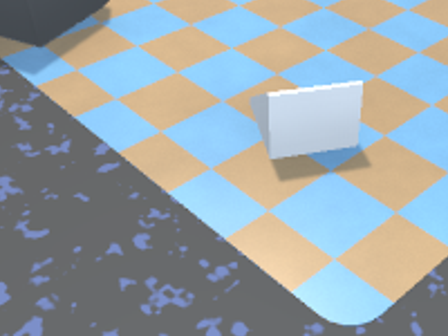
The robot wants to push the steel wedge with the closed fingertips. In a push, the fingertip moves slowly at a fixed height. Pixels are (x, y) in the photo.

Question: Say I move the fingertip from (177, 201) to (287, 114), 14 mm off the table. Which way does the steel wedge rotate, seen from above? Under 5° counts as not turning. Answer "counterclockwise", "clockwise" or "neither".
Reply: neither
